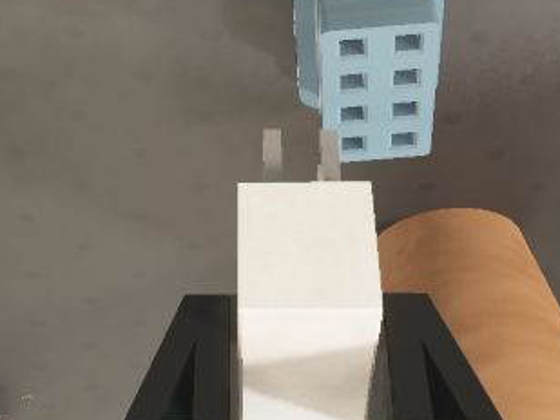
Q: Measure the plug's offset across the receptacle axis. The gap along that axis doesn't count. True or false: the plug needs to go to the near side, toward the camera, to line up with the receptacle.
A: True

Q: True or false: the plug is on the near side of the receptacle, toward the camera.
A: False

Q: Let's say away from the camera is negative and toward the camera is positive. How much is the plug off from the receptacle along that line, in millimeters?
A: -3 mm

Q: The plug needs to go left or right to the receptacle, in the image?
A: Right

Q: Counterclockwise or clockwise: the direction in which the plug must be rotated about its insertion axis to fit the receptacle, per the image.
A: counterclockwise

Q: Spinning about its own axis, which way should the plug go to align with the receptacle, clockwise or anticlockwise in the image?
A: It should go anticlockwise.

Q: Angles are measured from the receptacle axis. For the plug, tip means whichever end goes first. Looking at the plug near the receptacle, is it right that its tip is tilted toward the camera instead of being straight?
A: No

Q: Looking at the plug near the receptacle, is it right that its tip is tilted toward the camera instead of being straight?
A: No

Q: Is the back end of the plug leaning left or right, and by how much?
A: Left, 2°
